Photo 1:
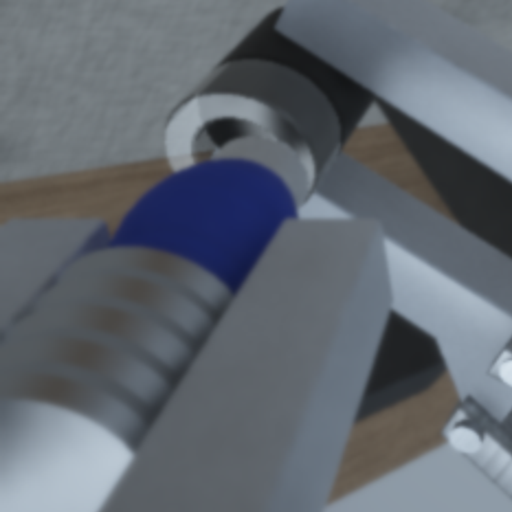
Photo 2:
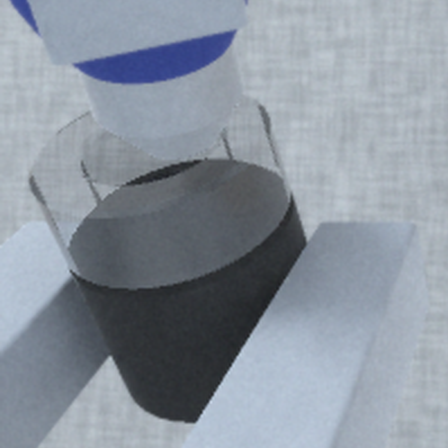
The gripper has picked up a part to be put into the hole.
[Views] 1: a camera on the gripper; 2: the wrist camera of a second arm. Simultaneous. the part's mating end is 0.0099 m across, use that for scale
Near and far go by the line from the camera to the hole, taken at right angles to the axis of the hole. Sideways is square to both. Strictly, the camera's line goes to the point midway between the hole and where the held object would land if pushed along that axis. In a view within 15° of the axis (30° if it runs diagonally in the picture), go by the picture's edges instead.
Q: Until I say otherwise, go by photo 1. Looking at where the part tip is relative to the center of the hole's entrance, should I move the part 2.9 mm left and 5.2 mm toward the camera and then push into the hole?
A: No. That move goes the wrong way. Swing the part's rear end 5° away from the camera, pivoting on its leading end. Move the part 2.9 mm left and 5.2 mm away from the camera. Then slide it straight in.
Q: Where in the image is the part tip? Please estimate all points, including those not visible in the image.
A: (274, 159)
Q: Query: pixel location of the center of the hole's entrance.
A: (240, 158)
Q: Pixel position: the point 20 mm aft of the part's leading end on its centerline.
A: (193, 270)
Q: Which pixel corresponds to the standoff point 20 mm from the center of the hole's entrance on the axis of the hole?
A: (146, 274)
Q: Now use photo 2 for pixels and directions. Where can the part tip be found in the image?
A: (181, 138)
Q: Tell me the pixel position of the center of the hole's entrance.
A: (152, 142)
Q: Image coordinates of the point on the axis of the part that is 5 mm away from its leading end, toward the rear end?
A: (166, 83)
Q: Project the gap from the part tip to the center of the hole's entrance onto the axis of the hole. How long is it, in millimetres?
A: 3.0 mm
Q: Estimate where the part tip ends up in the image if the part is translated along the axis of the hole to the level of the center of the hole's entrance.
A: (193, 170)
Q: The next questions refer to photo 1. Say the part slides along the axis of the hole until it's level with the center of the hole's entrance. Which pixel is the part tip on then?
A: (285, 144)
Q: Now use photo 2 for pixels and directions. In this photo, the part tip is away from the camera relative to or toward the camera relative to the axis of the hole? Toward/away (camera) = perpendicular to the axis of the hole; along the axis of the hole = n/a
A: toward
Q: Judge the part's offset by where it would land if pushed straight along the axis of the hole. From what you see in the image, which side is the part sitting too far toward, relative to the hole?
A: The right
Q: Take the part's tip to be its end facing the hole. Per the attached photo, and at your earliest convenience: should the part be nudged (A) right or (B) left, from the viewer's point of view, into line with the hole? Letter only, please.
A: B
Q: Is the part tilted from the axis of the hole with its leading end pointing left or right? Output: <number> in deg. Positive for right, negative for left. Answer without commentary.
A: -3
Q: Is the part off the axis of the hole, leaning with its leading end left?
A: yes
